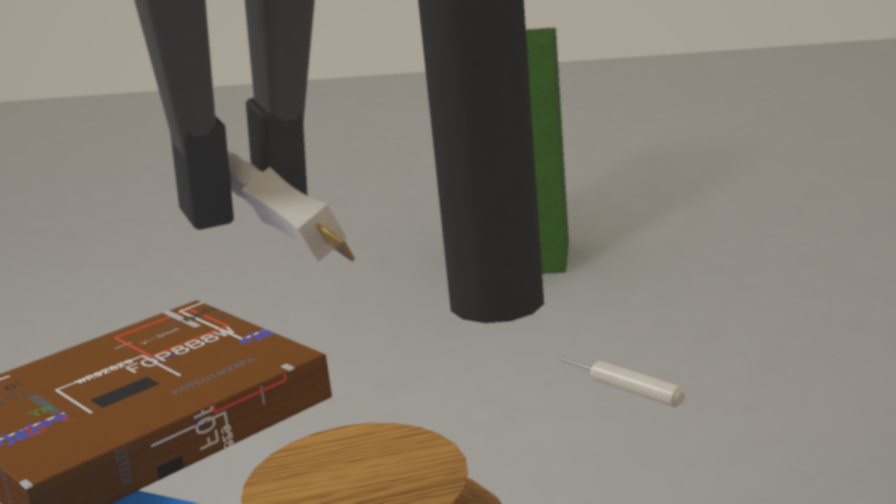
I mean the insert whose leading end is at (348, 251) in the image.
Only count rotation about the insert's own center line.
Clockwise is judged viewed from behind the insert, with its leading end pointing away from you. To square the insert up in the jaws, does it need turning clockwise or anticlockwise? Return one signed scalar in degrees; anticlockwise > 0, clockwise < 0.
+26
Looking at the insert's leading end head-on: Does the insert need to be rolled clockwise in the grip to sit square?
yes
